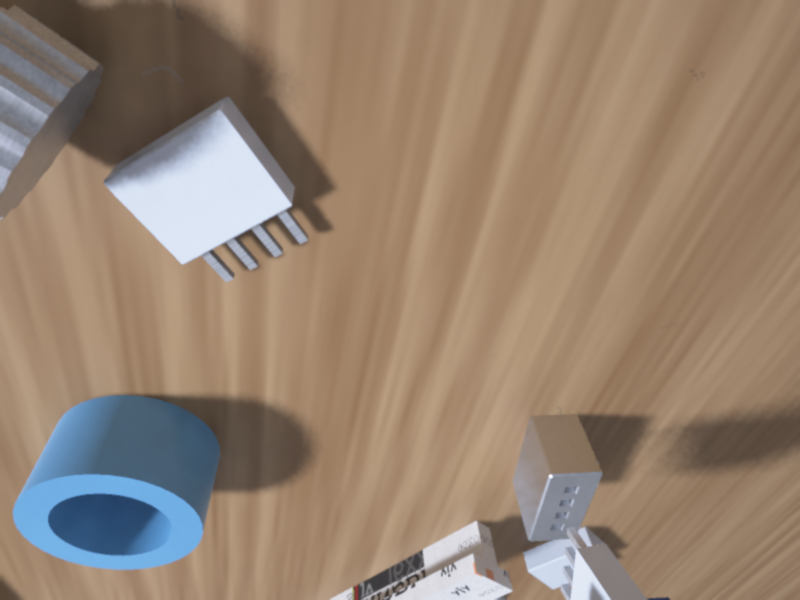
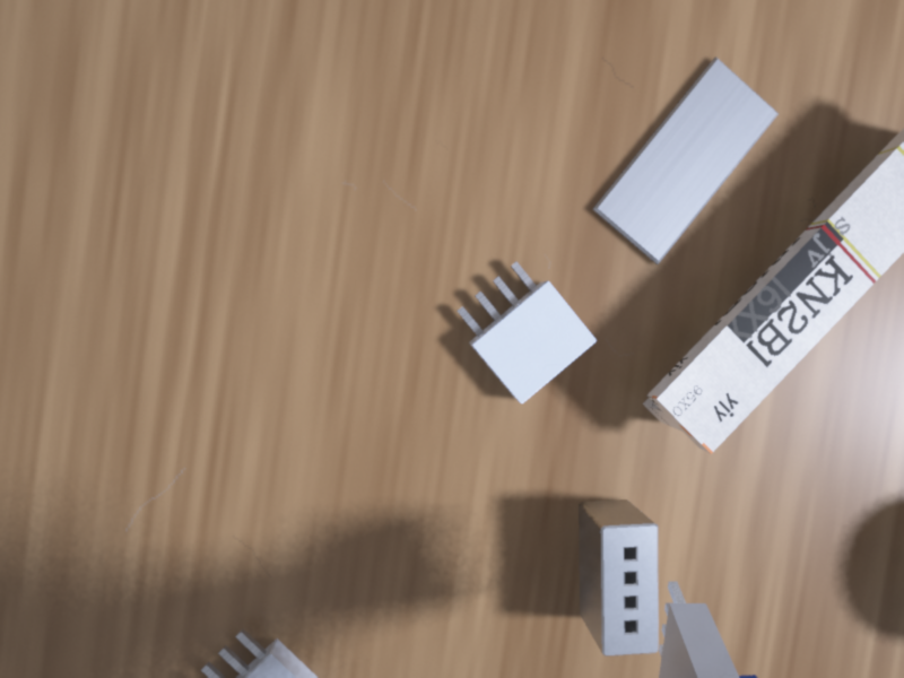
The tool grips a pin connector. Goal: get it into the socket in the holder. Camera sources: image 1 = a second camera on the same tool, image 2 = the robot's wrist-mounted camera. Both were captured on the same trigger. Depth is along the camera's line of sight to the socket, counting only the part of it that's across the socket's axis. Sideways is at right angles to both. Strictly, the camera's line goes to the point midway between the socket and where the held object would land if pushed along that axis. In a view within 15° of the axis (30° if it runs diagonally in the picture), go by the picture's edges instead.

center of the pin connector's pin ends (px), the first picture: (567, 559)
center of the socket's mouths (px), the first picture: (563, 510)
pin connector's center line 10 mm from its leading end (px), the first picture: (592, 598)
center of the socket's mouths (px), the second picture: (630, 590)
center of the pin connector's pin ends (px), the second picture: (667, 616)
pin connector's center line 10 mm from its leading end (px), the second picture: (684, 662)
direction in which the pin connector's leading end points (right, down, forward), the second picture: [0.04, -0.36, 0.93]
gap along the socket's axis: 11 mm
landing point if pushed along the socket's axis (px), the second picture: (644, 589)
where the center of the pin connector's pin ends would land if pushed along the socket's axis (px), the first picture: (551, 510)
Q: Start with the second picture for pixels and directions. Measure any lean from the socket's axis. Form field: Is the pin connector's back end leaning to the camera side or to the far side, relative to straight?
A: The back end leans 10.4° to the far side.
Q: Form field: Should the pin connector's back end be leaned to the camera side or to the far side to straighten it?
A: The back end should be leaned 10.4° to the camera side.
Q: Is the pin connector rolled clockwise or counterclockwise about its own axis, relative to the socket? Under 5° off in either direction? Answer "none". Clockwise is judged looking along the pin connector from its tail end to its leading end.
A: none
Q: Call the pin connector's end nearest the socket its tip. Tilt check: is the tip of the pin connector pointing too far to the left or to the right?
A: right
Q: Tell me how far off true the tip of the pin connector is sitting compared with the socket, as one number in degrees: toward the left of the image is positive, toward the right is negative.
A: -16.9°
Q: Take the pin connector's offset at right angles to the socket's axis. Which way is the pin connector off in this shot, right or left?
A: It's off to the right.
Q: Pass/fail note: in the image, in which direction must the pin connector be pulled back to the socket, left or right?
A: Left
